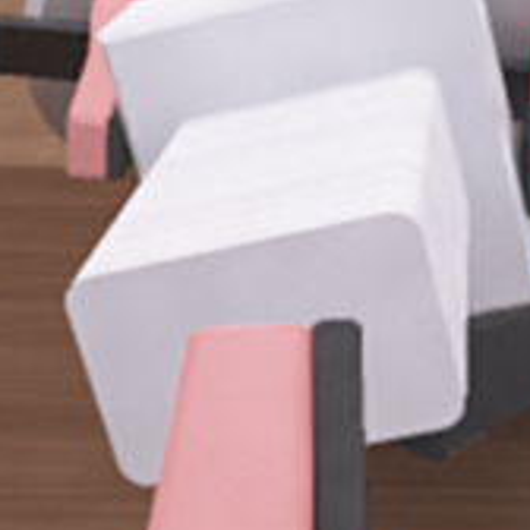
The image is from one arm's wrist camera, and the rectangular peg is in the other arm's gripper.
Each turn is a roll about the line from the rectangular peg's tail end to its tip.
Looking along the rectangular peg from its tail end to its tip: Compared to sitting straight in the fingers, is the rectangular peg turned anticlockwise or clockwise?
Clockwise
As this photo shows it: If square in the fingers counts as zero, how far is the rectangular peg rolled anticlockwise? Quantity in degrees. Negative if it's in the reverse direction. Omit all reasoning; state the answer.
+18.4
